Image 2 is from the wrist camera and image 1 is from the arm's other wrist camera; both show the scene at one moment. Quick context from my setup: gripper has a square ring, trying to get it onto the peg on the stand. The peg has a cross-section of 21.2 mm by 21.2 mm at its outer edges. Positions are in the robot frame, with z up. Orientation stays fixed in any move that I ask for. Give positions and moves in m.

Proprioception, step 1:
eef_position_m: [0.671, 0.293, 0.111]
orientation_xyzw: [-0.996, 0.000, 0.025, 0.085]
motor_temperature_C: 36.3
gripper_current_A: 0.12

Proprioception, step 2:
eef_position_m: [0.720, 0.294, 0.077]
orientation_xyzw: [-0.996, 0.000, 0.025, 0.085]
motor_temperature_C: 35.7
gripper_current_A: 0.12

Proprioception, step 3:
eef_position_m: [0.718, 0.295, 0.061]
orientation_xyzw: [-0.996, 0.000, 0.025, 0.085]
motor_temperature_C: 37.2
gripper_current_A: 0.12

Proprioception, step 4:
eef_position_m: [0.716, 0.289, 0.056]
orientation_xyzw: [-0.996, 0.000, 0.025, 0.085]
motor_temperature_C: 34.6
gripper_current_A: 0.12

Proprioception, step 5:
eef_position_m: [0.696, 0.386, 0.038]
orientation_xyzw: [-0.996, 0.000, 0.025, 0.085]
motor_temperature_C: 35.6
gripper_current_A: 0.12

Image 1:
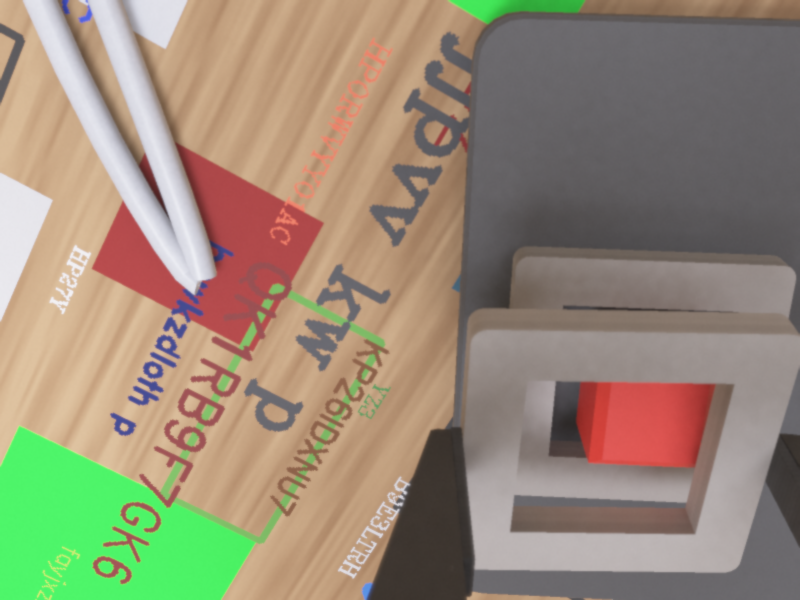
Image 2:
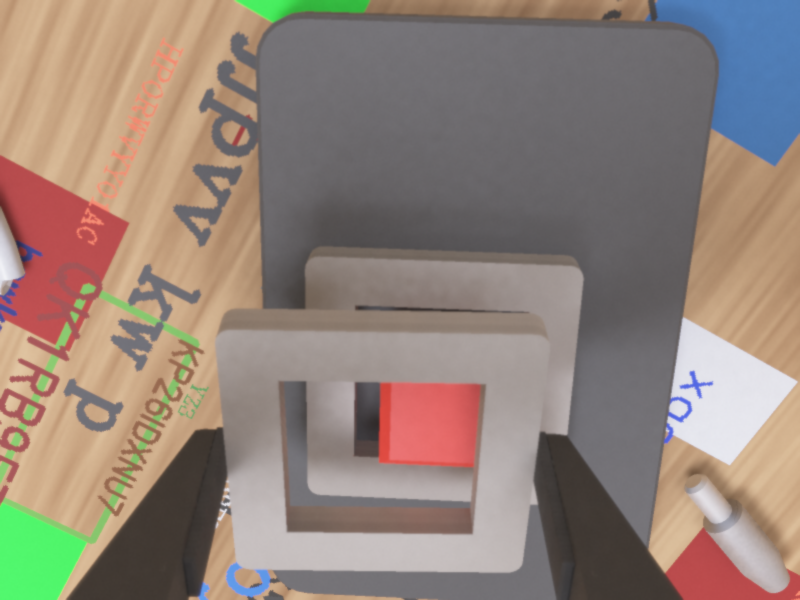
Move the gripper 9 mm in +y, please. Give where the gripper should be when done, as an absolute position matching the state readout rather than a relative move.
[0.696, 0.395, 0.038]
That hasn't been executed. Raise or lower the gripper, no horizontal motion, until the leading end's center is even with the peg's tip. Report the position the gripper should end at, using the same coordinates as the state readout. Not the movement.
[0.696, 0.386, 0.031]
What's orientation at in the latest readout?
[-0.996, 0.000, 0.025, 0.085]
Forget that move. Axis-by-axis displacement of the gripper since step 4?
[-0.020, 0.097, -0.018]
